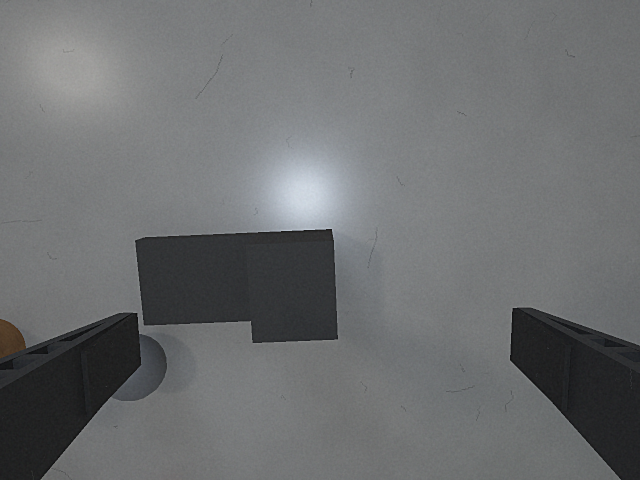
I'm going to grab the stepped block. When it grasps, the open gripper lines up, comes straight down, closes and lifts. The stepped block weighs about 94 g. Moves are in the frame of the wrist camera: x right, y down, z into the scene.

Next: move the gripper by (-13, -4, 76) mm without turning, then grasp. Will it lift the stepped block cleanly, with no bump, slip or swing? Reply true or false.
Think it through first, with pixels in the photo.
Open fingertips: (177, 293) and (412, 290)
Their height above the table: 36 mm
Way in: clear.
The fingers overlap it by 7 mm from their tips.
Width at the pads: 37 mm
Once gripped, the pads press on it head-on.
Weight: about 94 g
Center of mass: (265, 280), 15 mm horizontally from the middle of where it's gripped
The pads can hold that.
Answer: true

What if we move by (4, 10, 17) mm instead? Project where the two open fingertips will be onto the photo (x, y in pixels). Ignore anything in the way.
(171, 357) and (499, 353)

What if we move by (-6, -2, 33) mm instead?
(160, 314) and (456, 310)
